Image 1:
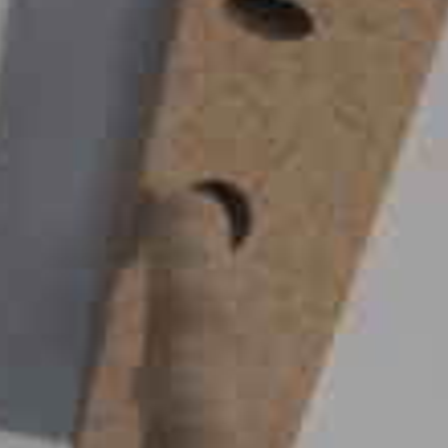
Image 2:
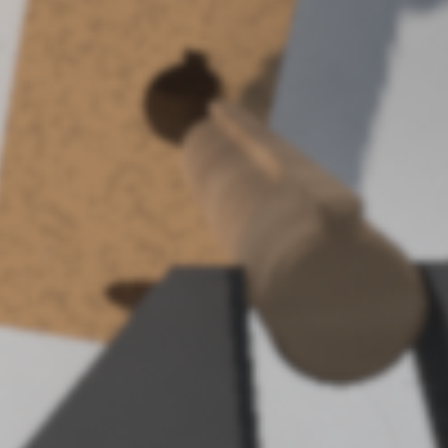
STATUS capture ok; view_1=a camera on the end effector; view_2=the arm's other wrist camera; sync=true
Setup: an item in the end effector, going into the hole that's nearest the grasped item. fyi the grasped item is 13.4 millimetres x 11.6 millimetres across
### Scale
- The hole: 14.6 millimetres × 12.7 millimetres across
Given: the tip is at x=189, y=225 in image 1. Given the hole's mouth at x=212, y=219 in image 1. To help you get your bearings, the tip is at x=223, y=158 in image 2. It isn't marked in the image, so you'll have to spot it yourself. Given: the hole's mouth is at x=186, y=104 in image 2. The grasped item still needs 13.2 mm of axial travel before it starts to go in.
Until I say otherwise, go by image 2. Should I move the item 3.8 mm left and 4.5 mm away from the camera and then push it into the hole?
Not yet. That move goes the wrong way. Swing the item's rear end 4 degrees left and 11 degrees away from the camera, pivoting on its tip. Roll it 12 degrees clockwise, as seen from its rear end. Shift the item 3.8 mm left and 4.5 mm towards the camera. Then push it straight in.
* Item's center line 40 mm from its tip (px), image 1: x=189, y=405
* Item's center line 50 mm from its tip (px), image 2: x=271, y=217
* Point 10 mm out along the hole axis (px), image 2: x=189, y=124
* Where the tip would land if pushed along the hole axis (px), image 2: x=217, y=130
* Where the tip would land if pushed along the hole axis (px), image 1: x=185, y=194
